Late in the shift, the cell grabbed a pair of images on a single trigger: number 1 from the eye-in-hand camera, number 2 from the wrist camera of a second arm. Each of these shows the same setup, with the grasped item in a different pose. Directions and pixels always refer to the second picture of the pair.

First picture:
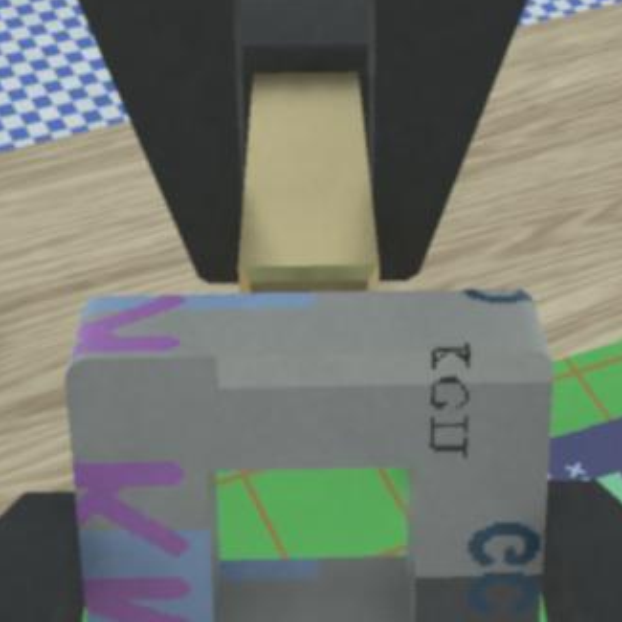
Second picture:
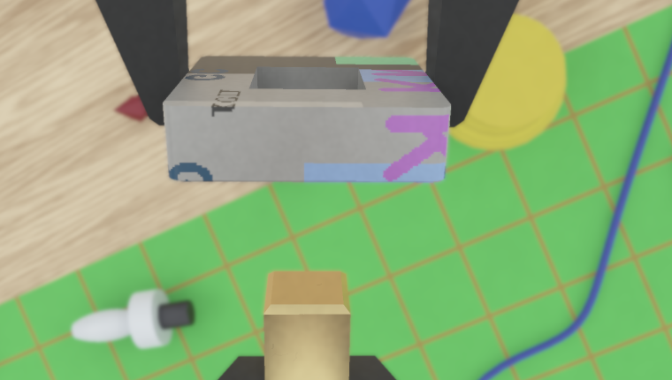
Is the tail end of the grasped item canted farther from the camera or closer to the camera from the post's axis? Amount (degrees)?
0 deg
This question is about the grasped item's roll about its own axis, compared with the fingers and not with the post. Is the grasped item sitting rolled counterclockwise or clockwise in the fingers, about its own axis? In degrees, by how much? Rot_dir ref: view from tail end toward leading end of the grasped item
0 deg
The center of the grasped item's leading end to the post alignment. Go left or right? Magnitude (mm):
0.0 mm
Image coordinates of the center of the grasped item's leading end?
(307, 142)
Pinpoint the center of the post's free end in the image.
(307, 287)

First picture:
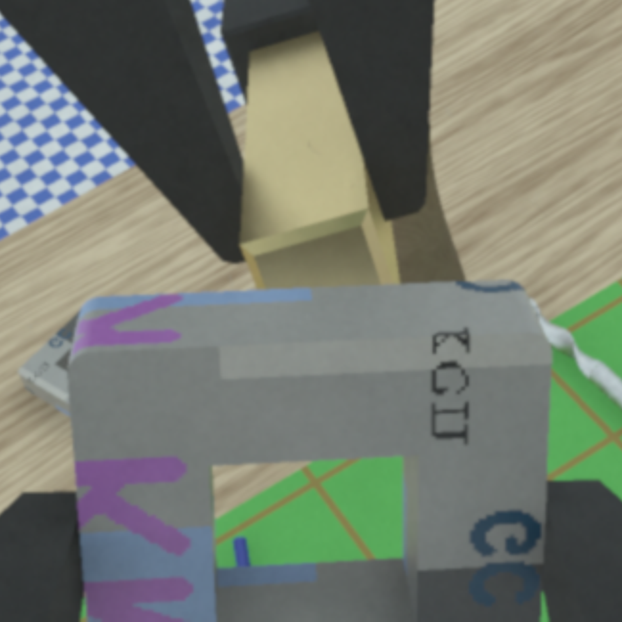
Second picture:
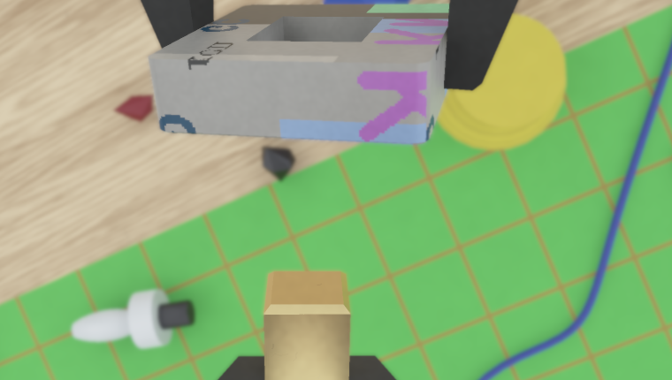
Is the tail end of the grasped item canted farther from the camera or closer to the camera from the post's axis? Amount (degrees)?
4 deg closer
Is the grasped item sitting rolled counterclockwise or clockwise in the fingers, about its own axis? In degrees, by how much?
0 deg
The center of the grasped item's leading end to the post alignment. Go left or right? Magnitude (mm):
1.9 mm left
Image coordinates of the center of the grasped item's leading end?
(322, 96)
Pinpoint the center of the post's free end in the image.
(307, 287)

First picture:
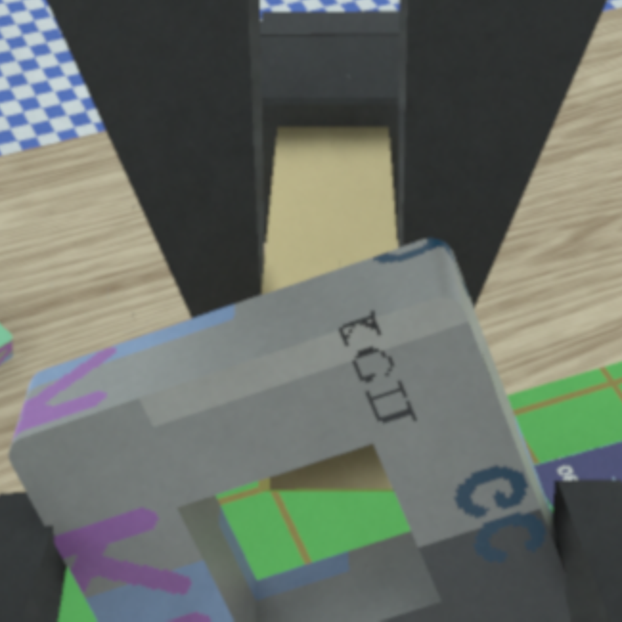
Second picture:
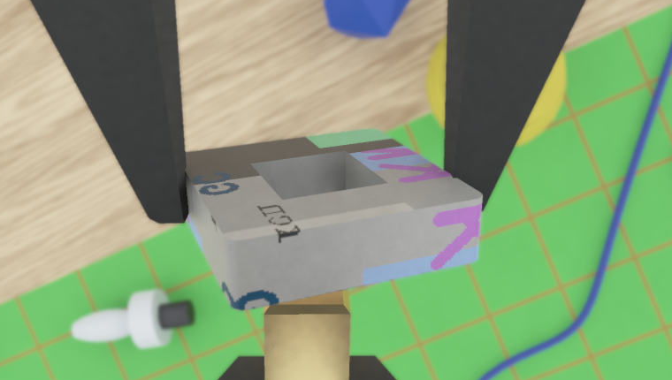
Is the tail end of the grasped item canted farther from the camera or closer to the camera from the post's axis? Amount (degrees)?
1 deg closer
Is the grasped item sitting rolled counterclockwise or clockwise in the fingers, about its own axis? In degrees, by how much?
20 deg counterclockwise
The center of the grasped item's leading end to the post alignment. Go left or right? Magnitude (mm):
1.5 mm left
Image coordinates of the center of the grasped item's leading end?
(317, 233)
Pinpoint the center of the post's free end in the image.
(307, 287)

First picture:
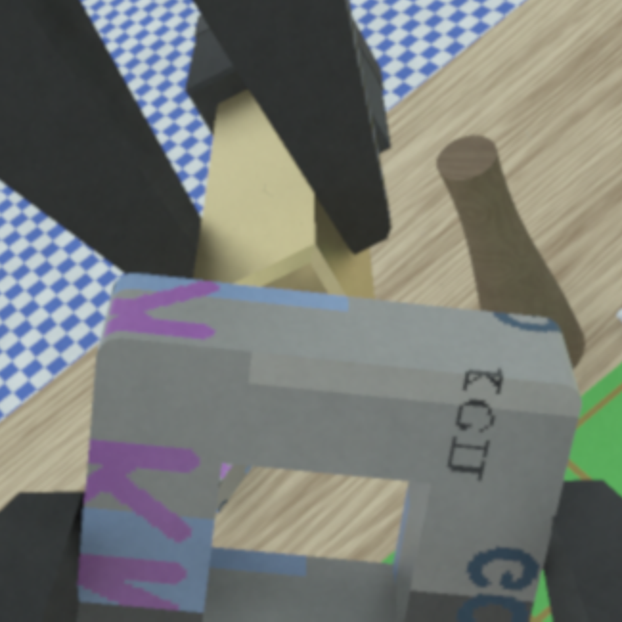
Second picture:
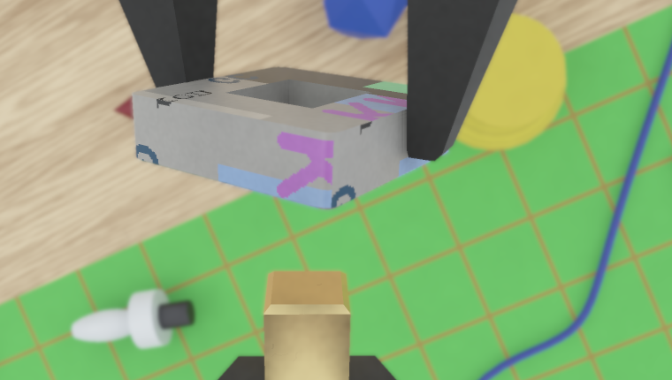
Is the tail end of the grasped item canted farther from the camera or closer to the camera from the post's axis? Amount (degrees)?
2 deg farther
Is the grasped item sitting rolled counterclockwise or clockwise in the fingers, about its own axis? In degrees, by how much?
8 deg clockwise
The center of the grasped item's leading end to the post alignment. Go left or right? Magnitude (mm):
1.3 mm right
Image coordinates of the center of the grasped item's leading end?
(298, 155)
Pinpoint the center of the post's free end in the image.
(307, 287)
